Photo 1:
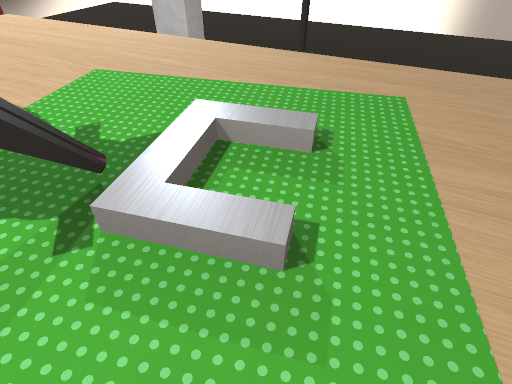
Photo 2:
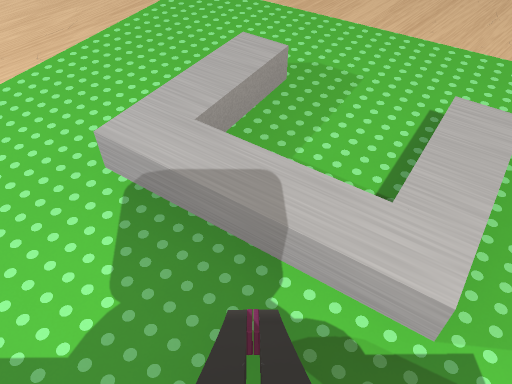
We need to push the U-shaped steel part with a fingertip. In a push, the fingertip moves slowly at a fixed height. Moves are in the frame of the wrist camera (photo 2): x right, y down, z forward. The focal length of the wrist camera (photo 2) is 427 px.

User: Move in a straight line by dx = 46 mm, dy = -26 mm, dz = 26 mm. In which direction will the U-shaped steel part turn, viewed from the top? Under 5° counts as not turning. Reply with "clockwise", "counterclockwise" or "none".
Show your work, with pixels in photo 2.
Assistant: The push goes from (252, 319) to (387, 221).
In photo 2, it goes mostly right.
The center of mass is at (298, 157).
The push's line passes below the center of mass.
Pushing right, below the center of mass, turns it counterclockwise.
Answer: counterclockwise

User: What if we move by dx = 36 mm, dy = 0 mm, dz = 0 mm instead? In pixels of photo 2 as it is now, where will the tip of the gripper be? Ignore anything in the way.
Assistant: (377, 319)
